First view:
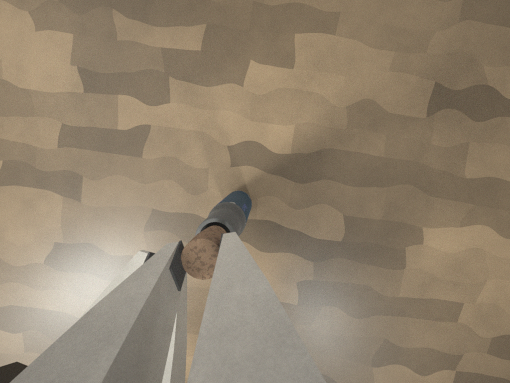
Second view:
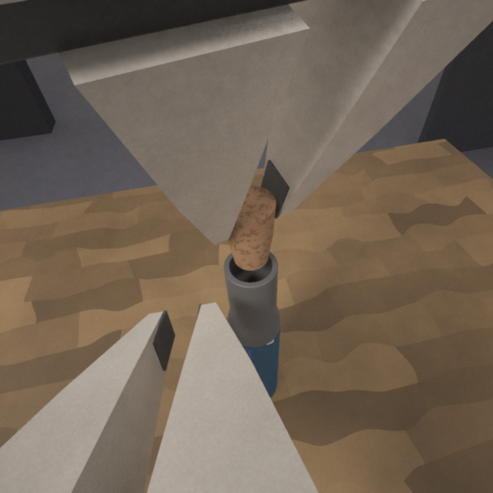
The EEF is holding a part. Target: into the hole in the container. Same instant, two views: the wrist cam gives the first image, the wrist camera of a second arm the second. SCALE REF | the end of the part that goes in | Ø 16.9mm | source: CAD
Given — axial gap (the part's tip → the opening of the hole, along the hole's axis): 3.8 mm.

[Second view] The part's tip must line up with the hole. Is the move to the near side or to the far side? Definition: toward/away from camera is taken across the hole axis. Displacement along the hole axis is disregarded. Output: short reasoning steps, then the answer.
The second view: tip at [251, 256], hole at [250, 265]
The first view: tip at [215, 238], hole at [215, 238]
Let g be the gap along the axis, d the offset away from the second view's camera, and s the offset to the right in the second view
s ≈ 0.3 mm
In the second view it looks 3.3 mm out along the axis: 0.64 g + 0.77 d = 3.3
In the first view it looks 0.1 mm out along the axis: 0.32 g - 0.91 d - 0.27 s = 0.1
Solving: g = 3.8 mm, d = 1.1 mm
Final answer: near side

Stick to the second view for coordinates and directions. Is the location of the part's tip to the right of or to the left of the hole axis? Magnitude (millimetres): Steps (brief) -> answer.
Tip at [251, 256], hole at [250, 265]
Gap along the axis ≈ 3.8 mm
Pushed straight in, it lands at [251, 262]
Its miss has a component of 0.7 px right
Scale that way ≈ 2.51 px/mm
Offset = 0.7 / 2.51 = 0.3 mm
Final answer: 0.3 mm right

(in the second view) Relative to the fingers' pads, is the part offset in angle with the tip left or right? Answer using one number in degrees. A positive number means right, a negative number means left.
+1

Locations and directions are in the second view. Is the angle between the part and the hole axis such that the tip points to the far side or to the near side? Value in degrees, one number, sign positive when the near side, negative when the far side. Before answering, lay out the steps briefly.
If it were straight, the part would be seen about 41° from end-on
It's seen about 38° from end-on
Its back end leans 41 - 38 = 3° to the near side, so its tip points to the far side
Final answer: -3

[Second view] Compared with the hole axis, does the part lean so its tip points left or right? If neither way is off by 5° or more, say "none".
none
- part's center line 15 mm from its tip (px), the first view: [208, 248]
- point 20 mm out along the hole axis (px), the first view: [207, 249]
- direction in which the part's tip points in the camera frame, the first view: [0.05, -0.15, 0.99]
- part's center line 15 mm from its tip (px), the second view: [249, 230]
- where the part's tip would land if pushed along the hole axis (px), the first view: [216, 236]

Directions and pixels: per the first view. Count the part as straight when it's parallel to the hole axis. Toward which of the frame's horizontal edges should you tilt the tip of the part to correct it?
Toward the bottom edge
